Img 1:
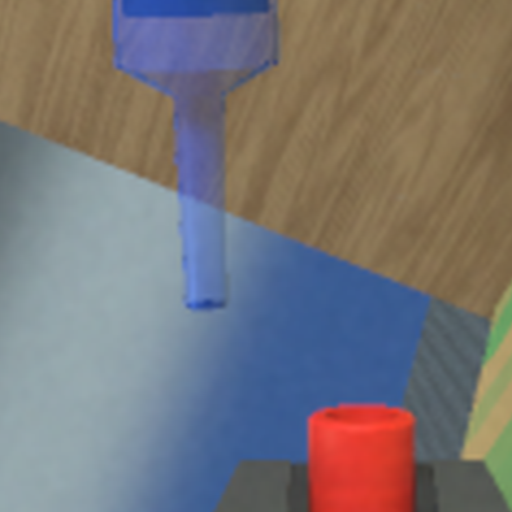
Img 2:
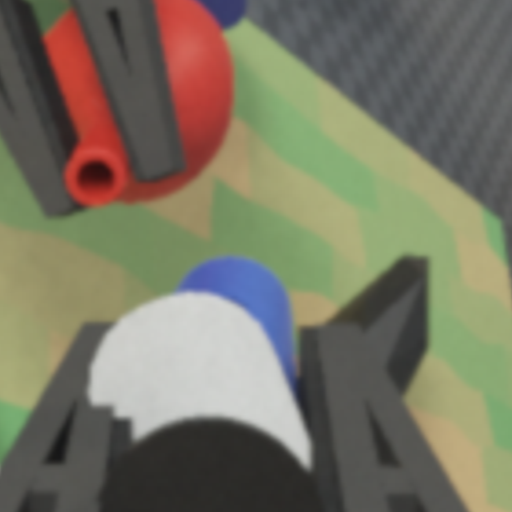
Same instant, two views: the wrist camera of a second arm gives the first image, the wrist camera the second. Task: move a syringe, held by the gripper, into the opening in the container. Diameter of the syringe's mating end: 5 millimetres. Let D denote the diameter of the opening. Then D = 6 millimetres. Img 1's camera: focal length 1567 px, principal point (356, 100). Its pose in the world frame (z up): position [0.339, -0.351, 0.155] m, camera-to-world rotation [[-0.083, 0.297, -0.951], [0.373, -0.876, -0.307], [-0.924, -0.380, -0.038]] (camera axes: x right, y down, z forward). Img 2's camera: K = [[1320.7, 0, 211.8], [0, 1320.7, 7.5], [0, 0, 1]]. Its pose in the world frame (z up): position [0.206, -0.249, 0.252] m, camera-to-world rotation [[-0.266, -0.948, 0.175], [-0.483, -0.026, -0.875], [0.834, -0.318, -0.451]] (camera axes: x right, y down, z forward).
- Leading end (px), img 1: (206, 305)
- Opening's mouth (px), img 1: (361, 415)
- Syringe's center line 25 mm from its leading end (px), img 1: (197, 47)
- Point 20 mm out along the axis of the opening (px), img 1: (361, 178)
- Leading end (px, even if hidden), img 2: (235, 274)
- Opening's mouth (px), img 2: (95, 178)
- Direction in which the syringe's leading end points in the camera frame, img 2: [0.04, -0.04, 1.00]
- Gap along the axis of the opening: 6.8 mm
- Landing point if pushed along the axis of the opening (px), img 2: (235, 258)
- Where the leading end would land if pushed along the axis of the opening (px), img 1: (206, 375)
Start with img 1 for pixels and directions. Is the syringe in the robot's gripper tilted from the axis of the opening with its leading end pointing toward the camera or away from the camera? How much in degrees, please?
Away, 6 deg
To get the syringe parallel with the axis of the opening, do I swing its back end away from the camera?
Yes
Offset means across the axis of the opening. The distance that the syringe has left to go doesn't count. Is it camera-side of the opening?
No.
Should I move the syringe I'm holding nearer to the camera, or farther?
I should move it nearer.
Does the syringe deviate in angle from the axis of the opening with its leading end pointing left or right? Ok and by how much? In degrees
Right, 1 deg
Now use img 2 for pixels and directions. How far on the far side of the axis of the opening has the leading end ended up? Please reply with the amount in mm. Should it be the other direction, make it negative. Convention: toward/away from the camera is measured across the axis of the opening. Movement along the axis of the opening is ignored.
8.0
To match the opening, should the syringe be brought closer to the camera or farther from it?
Closer
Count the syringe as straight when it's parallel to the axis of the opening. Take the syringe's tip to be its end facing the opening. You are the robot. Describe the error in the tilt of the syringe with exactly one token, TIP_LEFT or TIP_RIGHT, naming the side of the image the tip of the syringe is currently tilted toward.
TIP_RIGHT
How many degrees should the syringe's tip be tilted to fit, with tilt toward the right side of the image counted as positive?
-2°
